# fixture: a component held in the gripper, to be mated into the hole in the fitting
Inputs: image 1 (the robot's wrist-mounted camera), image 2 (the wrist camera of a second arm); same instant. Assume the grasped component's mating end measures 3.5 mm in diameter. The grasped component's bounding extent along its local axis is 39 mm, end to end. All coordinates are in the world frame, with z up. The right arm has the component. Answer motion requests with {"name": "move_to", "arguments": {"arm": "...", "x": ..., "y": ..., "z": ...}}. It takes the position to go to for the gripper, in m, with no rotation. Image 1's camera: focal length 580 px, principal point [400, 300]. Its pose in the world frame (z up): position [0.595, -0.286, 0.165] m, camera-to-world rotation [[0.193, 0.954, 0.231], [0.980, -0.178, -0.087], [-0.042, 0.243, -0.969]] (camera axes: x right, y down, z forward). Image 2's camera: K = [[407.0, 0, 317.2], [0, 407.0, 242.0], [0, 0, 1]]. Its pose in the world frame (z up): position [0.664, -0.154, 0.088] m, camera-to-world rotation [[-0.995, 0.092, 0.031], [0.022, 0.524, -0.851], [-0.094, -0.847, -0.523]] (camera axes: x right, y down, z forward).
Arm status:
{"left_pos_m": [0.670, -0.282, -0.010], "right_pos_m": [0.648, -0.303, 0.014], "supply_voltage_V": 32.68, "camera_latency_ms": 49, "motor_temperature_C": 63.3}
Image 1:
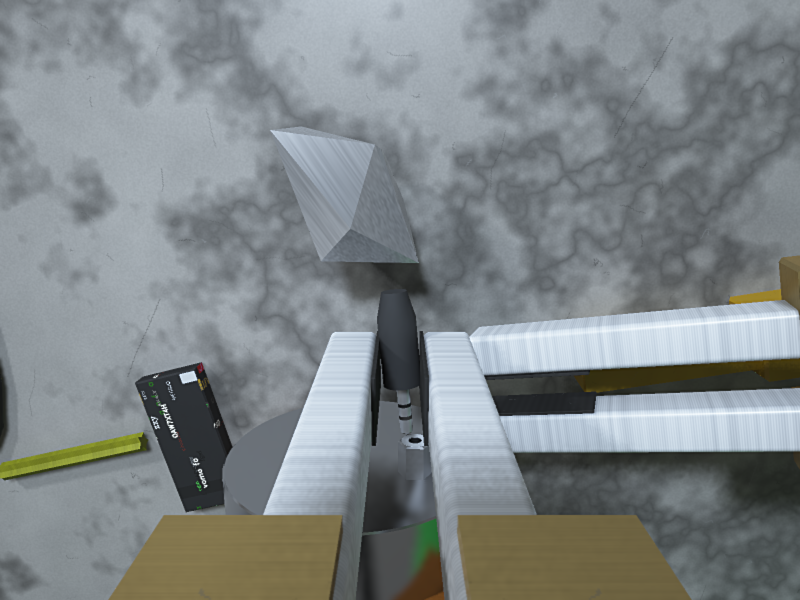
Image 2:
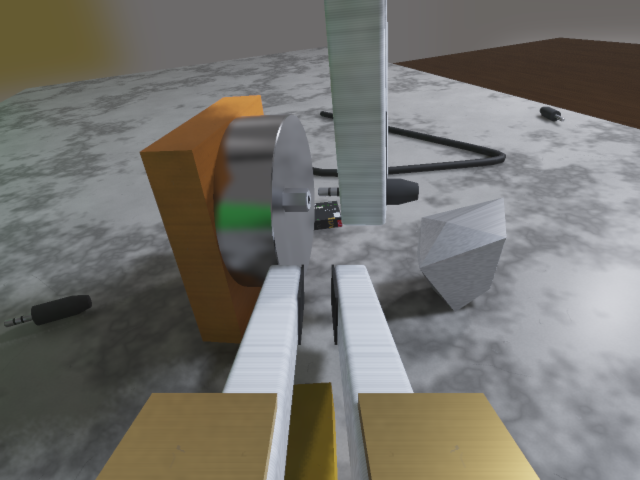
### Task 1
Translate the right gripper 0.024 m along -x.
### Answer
{"name": "move_to", "arguments": {"arm": "right", "x": 0.624, "y": -0.303, "z": 0.014}}
